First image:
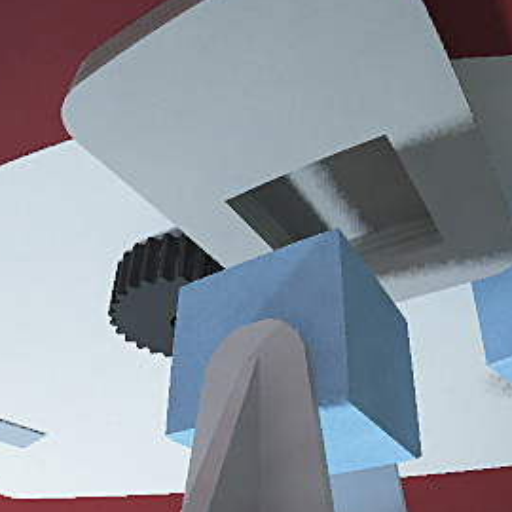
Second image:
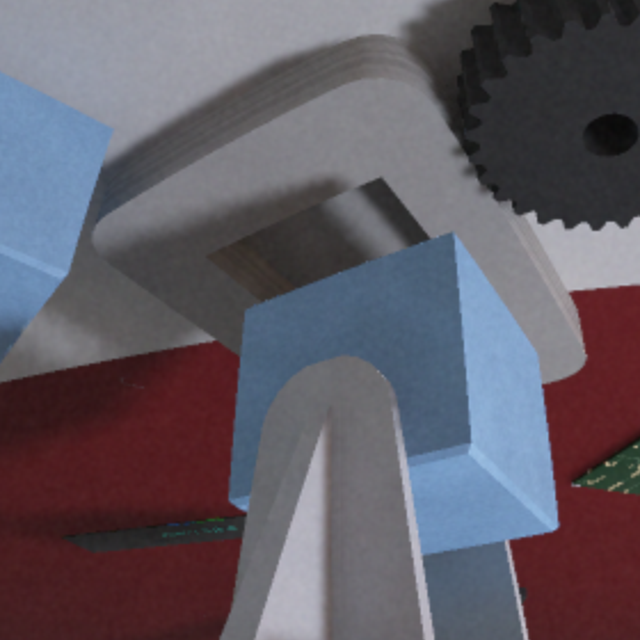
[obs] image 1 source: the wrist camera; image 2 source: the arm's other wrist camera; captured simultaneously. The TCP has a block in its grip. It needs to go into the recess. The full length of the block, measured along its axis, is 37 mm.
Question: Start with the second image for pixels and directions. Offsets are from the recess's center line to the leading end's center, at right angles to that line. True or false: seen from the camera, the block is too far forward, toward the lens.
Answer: True
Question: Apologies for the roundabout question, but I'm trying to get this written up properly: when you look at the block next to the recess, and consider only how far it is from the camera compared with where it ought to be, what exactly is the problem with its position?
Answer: It's too close to the camera
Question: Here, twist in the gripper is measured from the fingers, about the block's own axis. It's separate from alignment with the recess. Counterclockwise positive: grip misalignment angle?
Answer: +2°
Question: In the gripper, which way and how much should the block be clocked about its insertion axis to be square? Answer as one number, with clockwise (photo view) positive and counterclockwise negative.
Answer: 2°
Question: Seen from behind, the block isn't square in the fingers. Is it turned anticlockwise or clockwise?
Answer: anticlockwise
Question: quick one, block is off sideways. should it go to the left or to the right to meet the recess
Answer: to the left
